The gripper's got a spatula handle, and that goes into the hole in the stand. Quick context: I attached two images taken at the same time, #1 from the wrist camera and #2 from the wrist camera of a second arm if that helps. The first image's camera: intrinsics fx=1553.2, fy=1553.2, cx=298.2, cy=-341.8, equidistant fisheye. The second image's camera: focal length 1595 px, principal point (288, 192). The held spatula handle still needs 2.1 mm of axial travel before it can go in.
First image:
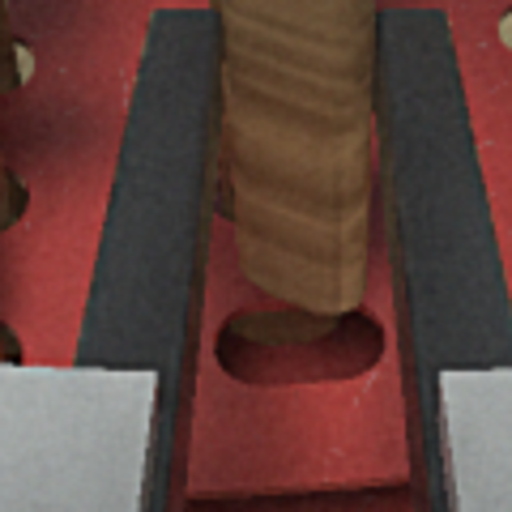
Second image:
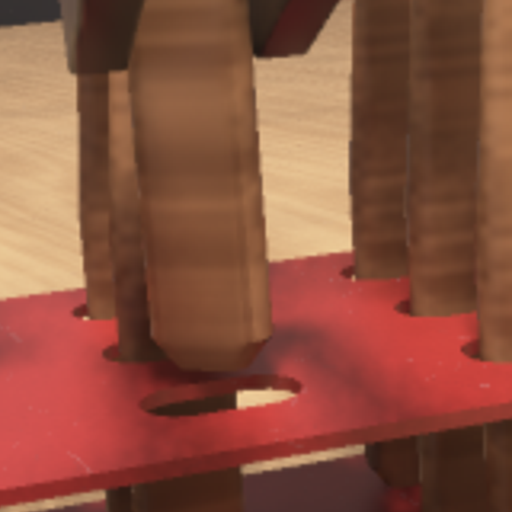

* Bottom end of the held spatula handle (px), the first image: (302, 291)
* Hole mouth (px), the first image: (299, 341)
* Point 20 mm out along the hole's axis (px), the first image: (299, 243)
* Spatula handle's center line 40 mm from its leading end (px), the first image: (298, 75)
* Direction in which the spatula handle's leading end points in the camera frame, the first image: [0.01, 0.82, 0.57]
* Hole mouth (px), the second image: (221, 394)
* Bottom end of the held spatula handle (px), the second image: (214, 364)
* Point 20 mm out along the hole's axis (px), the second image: (208, 232)
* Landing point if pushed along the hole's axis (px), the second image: (215, 381)
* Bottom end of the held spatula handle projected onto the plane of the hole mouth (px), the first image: (302, 301)

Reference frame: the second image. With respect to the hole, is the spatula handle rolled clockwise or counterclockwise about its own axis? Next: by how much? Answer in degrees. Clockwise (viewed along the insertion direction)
Clockwise, 32°

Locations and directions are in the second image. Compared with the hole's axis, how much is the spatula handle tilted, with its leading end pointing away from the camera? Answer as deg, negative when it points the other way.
2

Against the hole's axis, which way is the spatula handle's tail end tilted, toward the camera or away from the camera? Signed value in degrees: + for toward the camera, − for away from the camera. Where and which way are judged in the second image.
2

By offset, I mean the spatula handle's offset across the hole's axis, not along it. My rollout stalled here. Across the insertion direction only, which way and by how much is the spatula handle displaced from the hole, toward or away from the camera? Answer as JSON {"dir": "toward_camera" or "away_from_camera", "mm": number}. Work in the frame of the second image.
{"dir": "away_from_camera", "mm": 5.7}

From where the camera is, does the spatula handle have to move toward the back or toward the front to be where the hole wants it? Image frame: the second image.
front

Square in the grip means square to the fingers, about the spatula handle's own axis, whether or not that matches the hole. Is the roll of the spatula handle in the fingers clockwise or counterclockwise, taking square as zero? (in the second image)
Clockwise

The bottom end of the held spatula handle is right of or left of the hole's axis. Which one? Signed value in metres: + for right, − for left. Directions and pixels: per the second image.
-0.0005

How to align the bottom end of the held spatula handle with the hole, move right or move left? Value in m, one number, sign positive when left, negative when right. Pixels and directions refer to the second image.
-0.0005
